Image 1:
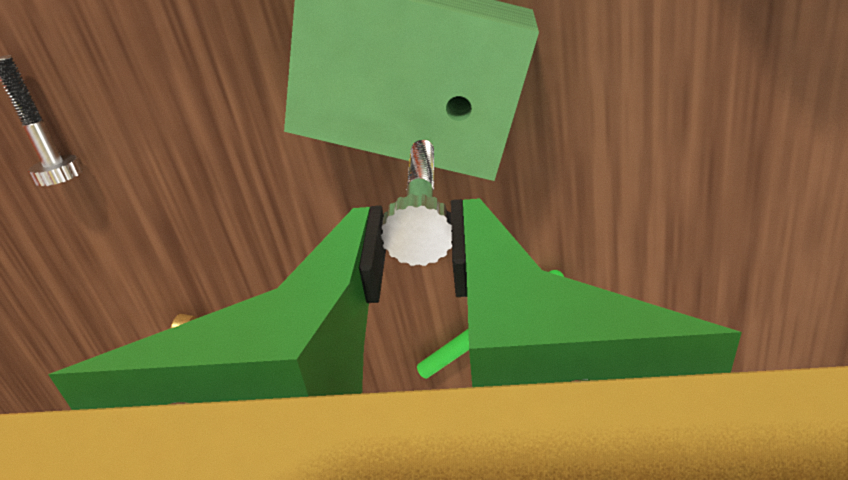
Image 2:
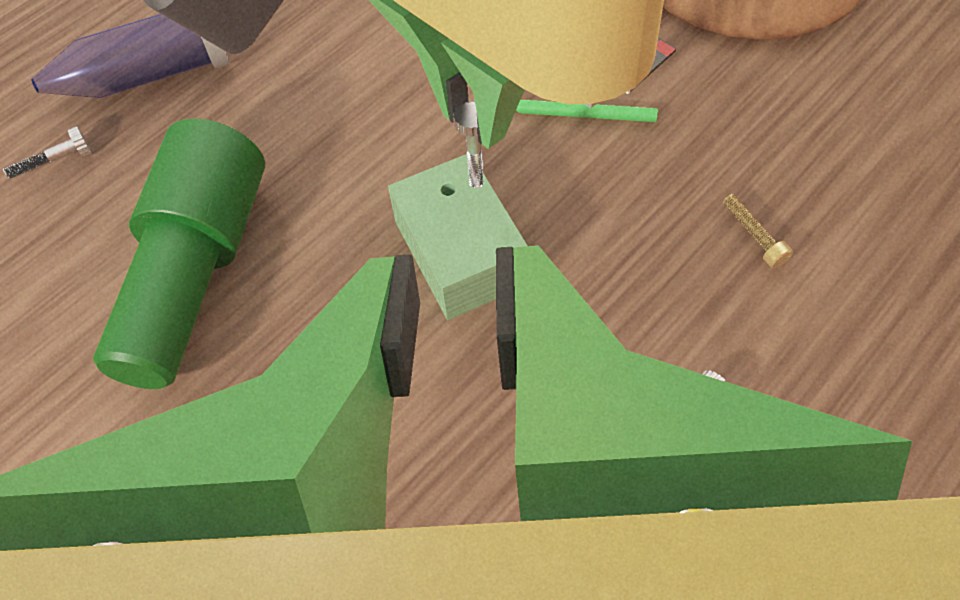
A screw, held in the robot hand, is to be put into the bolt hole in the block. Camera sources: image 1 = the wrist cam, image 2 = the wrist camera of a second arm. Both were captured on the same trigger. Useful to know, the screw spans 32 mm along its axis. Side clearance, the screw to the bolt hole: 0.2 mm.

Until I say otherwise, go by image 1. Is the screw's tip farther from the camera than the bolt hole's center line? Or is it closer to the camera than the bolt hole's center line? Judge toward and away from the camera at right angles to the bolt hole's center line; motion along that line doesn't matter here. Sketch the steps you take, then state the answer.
Image 1: tip at (422, 149), bolt hole at (458, 108)
Image 2: tip at (476, 183), bolt hole at (448, 189)
Let g be the gap along the axis, d the offset away from image 1's camera, and s the offset to the right in image 1
s ≈ -5.5 mm
In image 1 it looks 9.5 mm out along the axis: 0.33 g + 0.94 d + 0.06 s = 9.5
In image 2 it looks 1.1 mm out along the axis: 0.6 g + 0.27 d + 0.75 s = 1.1
Solving: g = 4.8 mm, d = 8.8 mm
Answer: farther
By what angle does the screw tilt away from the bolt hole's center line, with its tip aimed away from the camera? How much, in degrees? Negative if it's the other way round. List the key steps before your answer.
If it were straight, the screw would be seen about 24° from end-on
It's seen about 26° from end-on
Its back end leans 26 - 24 = 2° farther from the camera, so its tip points closer to the camera
Answer: -2
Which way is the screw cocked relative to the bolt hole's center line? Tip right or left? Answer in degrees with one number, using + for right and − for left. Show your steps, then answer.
Tip at (422, 149)
30 mm back along its center line: (417, 229)
If it were straight, that would be at (402, 221)
The difference has a component of 16.3 px right
At about 6.04 px/mm, that's 16.3 / 6.04 = 2.7 mm
Its back end leans asin(2.7 / 30) = 5° that way, so its tip points left
Answer: -5
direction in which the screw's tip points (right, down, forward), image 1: [0.01, -0.57, 0.82]
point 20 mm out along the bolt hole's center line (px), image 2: (443, 153)
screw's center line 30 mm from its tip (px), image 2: (472, 119)
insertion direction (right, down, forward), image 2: [0.04, 0.49, 0.87]
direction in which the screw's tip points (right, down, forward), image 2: [0.04, 0.57, 0.82]
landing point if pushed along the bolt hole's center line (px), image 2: (476, 191)
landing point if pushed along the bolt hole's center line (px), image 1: (424, 140)
